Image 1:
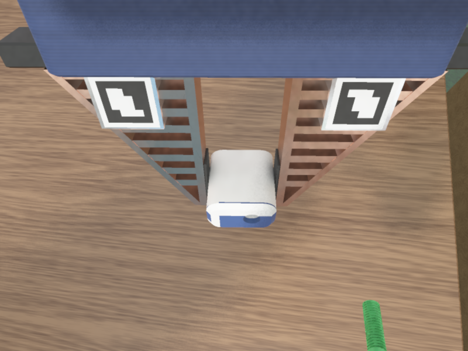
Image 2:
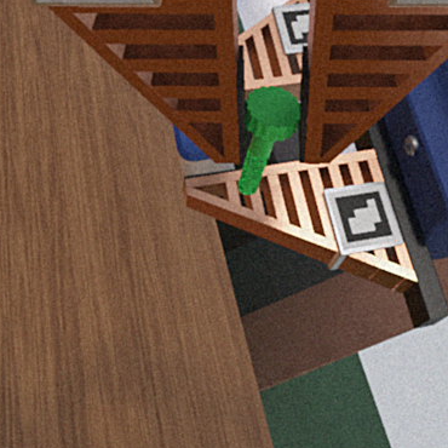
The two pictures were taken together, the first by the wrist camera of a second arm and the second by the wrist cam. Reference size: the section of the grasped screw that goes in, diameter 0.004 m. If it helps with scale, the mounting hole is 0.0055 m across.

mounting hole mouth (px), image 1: (251, 219)
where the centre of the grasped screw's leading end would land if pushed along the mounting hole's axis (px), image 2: (250, 231)
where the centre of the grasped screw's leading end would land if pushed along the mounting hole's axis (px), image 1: (348, 209)
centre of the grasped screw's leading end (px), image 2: (247, 187)
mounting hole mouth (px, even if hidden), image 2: (201, 128)
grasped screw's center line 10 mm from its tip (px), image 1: (376, 345)
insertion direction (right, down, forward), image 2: [0.02, 0.48, 0.88]
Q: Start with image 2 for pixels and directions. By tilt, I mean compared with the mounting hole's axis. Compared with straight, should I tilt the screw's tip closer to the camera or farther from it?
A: Farther from the camera.
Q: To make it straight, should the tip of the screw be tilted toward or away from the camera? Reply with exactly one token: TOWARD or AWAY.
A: AWAY
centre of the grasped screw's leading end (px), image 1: (370, 304)
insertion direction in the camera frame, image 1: [0.02, -0.79, 0.62]
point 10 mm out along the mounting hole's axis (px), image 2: (197, 109)
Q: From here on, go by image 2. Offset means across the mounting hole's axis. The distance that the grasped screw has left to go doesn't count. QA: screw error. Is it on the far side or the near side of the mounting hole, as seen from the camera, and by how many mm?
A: Near side, 28.0 mm
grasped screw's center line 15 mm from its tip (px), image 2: (264, 136)
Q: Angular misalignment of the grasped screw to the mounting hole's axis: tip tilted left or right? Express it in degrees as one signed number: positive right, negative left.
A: -15
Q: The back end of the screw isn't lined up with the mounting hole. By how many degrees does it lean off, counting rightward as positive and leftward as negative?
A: +15°
